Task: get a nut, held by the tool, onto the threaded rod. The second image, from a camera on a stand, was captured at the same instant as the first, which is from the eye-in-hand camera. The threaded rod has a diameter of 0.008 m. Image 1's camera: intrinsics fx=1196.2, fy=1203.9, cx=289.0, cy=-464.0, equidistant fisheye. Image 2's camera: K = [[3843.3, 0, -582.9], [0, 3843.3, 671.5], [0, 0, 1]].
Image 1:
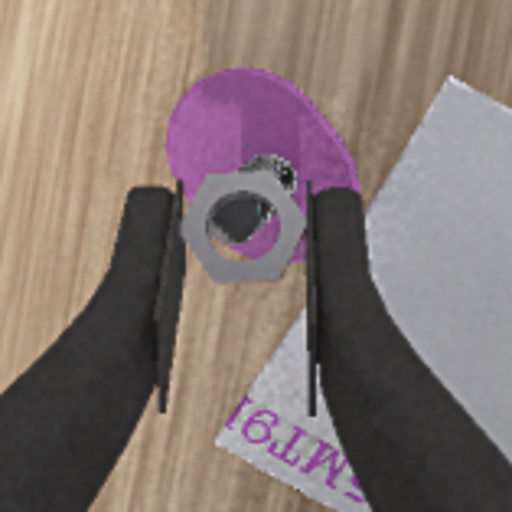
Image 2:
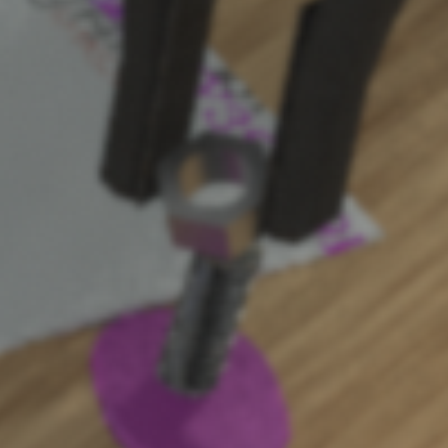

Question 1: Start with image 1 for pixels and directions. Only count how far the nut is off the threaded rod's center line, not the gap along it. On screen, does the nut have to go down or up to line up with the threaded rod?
Up
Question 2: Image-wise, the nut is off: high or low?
Low
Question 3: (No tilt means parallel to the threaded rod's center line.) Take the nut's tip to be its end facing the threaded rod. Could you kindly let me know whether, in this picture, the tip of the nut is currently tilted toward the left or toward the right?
The tip is tilted toward the left.
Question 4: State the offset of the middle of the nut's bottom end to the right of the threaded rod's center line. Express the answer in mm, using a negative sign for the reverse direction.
2.7
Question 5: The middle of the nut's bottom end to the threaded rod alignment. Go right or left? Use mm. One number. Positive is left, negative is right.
2.7
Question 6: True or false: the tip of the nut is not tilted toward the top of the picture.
True
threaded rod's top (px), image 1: (229, 216)
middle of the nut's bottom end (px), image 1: (245, 231)
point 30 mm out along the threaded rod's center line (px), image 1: (150, 284)
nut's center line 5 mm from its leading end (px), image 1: (243, 227)
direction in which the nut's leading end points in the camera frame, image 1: [0.00, 0.63, 0.78]
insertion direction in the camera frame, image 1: [0.21, 0.30, 0.93]
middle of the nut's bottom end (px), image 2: (220, 211)
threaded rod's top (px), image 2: (230, 244)
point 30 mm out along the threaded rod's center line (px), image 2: (296, 46)
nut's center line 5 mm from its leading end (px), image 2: (216, 186)
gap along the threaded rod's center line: 2.9 mm
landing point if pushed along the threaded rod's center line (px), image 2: (214, 230)
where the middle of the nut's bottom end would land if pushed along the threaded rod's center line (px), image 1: (250, 226)
